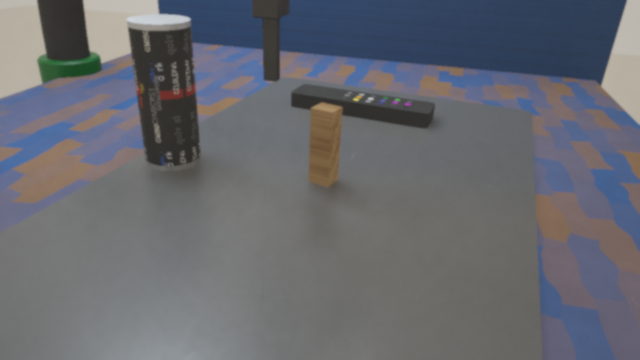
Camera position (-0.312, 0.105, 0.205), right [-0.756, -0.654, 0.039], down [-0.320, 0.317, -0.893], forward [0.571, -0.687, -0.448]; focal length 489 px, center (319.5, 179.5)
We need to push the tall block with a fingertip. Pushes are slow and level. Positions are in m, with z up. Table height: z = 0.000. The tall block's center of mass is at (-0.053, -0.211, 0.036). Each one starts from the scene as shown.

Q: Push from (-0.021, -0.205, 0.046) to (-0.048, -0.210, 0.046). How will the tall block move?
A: It starts to tip over.

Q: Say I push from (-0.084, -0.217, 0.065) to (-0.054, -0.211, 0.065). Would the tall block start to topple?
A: Yes.
